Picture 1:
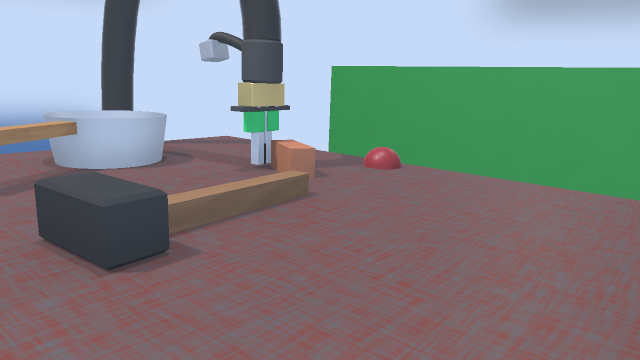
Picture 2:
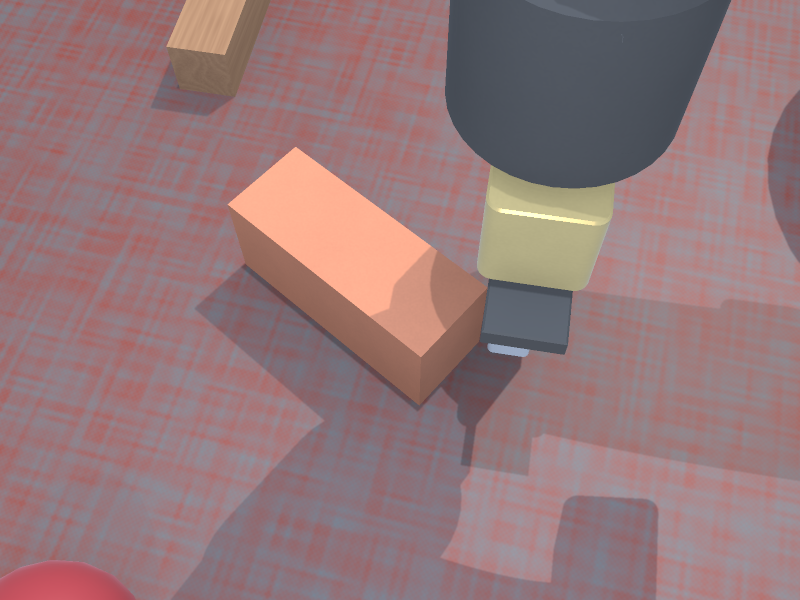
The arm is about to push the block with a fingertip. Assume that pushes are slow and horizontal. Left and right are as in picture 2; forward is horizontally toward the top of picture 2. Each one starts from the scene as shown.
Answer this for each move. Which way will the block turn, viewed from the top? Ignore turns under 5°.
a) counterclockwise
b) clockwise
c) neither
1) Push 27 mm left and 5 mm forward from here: b
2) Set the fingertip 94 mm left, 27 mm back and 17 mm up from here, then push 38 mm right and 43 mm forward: b
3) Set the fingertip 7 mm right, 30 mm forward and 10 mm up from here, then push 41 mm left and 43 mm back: b
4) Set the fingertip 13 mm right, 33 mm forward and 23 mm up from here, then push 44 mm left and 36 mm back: b
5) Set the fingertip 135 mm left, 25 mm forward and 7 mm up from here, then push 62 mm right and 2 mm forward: b
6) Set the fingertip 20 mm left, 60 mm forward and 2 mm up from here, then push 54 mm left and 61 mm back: a
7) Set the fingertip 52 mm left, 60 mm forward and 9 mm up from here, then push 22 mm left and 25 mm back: a
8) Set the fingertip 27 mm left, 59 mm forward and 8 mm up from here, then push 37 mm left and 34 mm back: a
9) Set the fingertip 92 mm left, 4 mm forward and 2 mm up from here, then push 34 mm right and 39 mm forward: b
